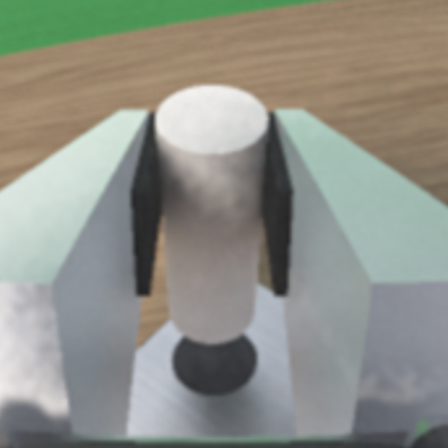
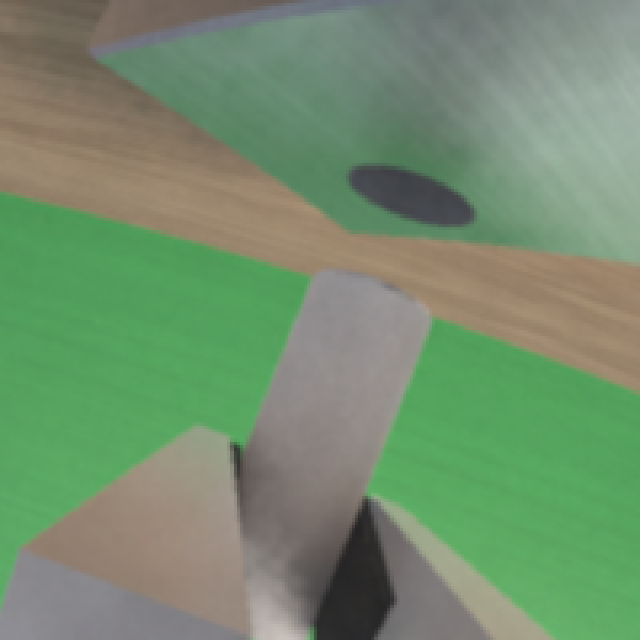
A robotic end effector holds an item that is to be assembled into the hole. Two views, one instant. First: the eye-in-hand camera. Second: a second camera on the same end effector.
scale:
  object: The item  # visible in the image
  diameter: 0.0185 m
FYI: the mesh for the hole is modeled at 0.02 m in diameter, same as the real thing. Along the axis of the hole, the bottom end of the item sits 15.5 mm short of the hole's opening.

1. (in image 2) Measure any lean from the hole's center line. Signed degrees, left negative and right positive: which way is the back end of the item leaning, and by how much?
-2°
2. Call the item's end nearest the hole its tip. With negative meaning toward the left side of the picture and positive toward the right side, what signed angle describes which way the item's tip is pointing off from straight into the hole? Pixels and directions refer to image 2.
+2°
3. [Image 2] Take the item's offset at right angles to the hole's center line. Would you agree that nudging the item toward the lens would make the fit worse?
No
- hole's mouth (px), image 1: x=214, y=359
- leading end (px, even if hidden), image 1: x=212, y=311
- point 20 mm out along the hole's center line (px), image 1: x=210, y=306
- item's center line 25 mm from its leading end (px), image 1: x=211, y=231
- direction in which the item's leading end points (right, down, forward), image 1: [0.02, 0.74, 0.67]
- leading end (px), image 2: x=374, y=293
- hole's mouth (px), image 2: x=410, y=197
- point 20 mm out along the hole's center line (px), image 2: x=369, y=319
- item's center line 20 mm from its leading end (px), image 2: x=325, y=419
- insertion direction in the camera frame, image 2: [0.33, -0.94, -0.06]
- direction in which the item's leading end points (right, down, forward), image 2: [0.37, -0.93, -0.06]
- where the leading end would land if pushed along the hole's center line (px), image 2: x=406, y=200
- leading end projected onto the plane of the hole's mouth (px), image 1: x=214, y=351
